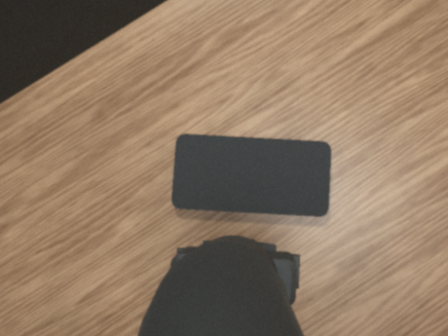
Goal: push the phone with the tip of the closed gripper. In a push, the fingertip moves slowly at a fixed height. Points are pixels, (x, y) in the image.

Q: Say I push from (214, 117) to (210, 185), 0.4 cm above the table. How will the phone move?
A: It slides, and turns counterclockwise by about 35° (seen from above).
